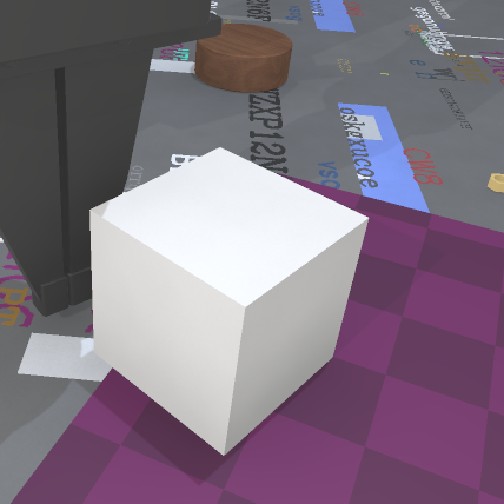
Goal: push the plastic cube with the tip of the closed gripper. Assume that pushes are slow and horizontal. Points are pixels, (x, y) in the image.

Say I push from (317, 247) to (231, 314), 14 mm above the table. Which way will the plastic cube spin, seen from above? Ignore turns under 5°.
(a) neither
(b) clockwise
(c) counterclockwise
a
